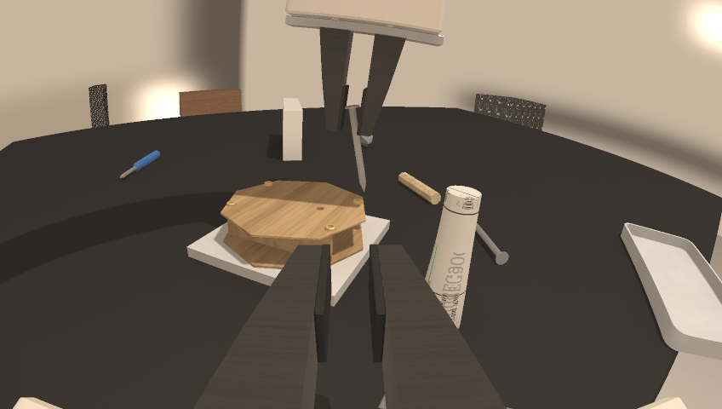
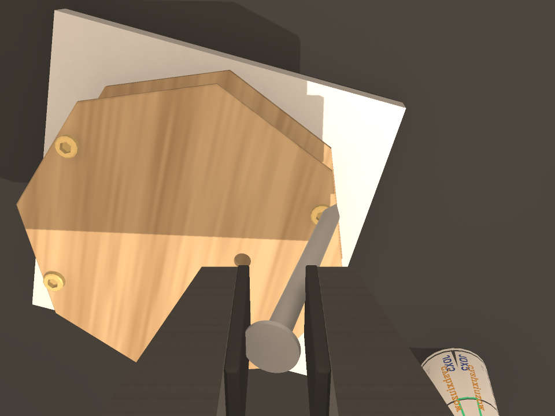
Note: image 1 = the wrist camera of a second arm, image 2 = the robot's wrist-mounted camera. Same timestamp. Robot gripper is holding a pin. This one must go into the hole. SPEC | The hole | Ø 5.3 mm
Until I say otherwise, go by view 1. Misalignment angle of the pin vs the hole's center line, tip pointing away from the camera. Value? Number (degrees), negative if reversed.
-1
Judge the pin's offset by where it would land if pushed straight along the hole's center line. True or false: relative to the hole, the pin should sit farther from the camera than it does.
False
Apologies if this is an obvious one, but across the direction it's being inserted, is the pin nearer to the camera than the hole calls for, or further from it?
further
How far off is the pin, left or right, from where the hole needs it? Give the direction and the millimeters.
30 mm right
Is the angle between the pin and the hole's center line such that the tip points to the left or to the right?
right
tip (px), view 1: (364, 191)
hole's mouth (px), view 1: (320, 208)
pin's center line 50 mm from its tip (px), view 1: (354, 123)
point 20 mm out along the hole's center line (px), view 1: (321, 180)
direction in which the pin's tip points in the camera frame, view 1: [0.15, 0.92, 0.37]
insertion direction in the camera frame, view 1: [-0.06, 0.92, 0.39]
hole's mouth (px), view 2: (242, 260)
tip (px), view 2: (335, 205)
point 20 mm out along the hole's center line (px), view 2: (232, 296)
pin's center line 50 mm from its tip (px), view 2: (288, 308)
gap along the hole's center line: 7 mm
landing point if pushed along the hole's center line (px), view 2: (335, 195)
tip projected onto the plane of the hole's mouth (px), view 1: (363, 200)
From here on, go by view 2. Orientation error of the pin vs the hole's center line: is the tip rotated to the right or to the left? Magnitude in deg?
right, 12 degrees
